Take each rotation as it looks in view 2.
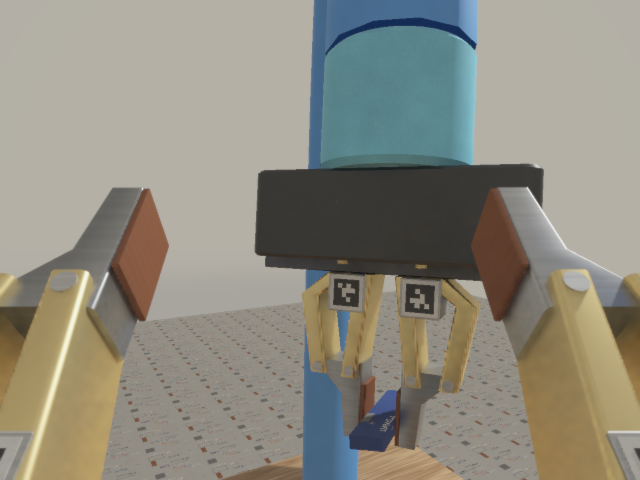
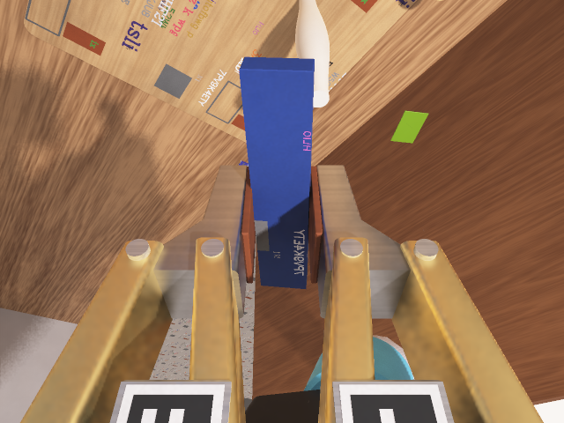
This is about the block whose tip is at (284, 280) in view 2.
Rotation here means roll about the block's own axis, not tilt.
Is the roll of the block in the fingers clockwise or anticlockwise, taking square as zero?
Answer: Clockwise

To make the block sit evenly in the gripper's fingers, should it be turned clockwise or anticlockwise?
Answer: Anticlockwise
